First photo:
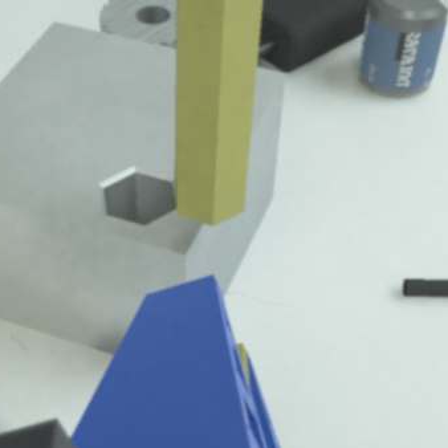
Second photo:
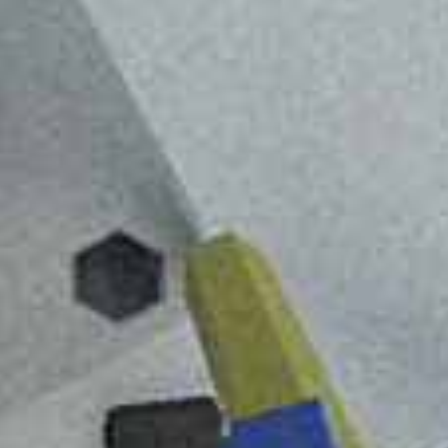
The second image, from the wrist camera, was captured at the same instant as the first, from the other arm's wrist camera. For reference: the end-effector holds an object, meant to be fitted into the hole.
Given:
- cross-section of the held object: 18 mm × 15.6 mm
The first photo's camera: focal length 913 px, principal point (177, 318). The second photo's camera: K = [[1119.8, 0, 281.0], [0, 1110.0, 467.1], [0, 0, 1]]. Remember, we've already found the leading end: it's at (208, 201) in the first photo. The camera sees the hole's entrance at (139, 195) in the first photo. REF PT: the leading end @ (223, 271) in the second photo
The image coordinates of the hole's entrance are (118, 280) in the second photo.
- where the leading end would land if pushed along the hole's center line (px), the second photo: (217, 255)
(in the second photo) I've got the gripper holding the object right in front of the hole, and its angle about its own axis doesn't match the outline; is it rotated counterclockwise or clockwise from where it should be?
It's rotated 4° clockwise from where it should be.
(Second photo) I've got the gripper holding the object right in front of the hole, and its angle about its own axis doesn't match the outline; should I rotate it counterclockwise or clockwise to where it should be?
Rotate it 4° counterclockwise.
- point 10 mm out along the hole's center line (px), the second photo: (122, 300)
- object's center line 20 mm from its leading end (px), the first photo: (212, 132)
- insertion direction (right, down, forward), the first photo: [0.00, 0.65, 0.76]
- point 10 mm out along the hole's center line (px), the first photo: (138, 164)
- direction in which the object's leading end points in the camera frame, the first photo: [-0.01, 0.66, 0.75]
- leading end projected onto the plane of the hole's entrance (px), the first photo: (207, 229)
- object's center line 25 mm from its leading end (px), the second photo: (245, 324)
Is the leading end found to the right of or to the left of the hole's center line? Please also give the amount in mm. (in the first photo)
17 mm right
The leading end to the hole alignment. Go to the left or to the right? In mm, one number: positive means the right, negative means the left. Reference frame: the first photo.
-17
